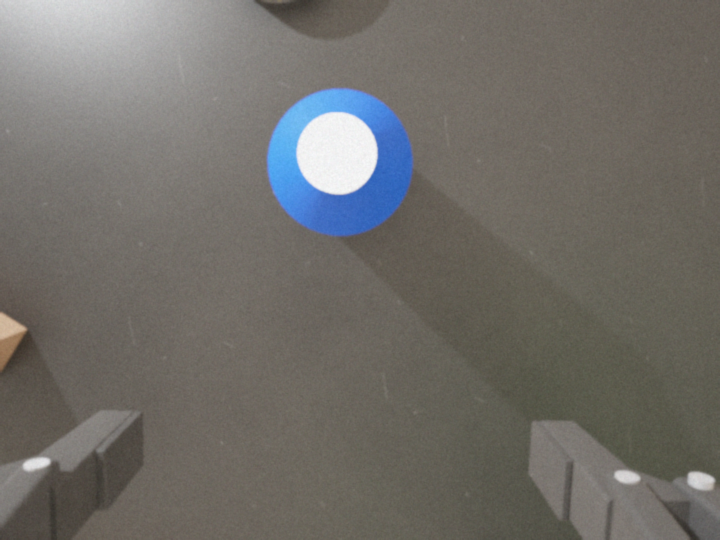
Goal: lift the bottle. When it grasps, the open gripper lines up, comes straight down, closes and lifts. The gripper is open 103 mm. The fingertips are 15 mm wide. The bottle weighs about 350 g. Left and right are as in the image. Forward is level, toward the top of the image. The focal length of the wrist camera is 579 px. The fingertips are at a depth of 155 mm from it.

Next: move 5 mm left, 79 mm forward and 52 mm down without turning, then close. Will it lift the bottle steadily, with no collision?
No

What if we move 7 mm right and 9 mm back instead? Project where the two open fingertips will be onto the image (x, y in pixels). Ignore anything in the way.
[172, 469] and [555, 478]

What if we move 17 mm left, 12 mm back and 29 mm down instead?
[122, 437] and [447, 444]
